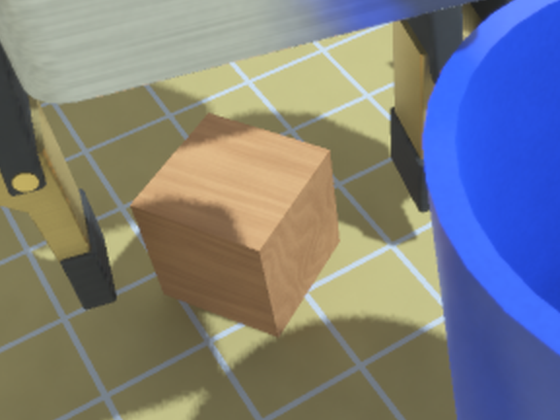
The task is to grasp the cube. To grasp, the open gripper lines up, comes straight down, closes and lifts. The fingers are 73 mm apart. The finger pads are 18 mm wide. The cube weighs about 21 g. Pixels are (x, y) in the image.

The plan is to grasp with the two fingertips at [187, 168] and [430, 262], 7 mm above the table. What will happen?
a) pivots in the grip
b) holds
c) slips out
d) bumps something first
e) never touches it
b
